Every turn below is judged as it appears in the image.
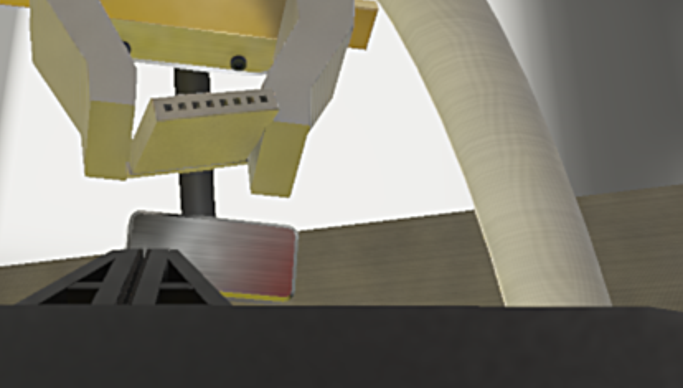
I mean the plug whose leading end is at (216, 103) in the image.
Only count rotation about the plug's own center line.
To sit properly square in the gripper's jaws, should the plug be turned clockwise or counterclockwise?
Clockwise

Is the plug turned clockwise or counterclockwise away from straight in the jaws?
Counterclockwise
